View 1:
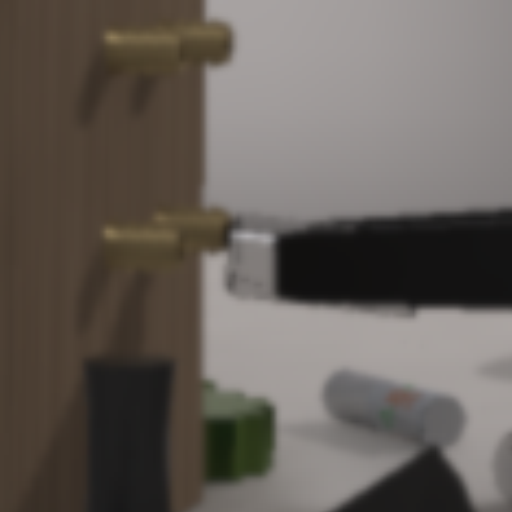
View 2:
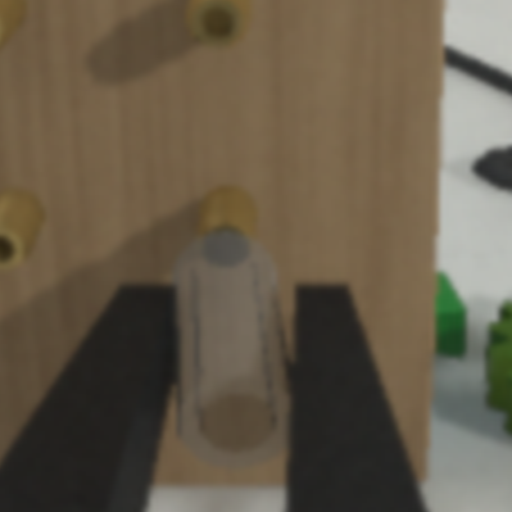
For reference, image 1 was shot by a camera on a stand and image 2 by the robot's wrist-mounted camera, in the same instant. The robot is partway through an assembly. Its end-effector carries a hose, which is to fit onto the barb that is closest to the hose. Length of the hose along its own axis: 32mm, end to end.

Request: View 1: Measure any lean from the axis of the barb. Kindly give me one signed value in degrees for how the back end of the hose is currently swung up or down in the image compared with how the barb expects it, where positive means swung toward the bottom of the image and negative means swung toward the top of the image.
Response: +5°
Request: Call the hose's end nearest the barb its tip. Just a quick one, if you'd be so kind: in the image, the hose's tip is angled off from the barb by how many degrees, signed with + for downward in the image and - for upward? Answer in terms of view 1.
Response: -5°
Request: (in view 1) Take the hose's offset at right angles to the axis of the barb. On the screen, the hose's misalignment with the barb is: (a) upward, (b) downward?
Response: (b) downward
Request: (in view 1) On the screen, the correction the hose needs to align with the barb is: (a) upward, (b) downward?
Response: (a) upward
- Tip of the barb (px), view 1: (228, 230)
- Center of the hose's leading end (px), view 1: (233, 253)
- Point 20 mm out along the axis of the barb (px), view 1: (342, 233)
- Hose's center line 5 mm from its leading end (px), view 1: (262, 257)
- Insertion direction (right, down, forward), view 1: [-0.97, 0.02, 0.24]
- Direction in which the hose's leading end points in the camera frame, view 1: [-0.98, -0.09, 0.17]
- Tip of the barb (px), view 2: (225, 246)
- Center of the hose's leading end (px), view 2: (224, 274)
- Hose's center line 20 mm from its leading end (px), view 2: (231, 361)
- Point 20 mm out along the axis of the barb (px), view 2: (219, 317)
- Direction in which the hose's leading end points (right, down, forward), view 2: [-0.12, -0.42, 0.90]
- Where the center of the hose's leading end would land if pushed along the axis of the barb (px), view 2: (224, 271)
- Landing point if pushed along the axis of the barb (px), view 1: (227, 253)
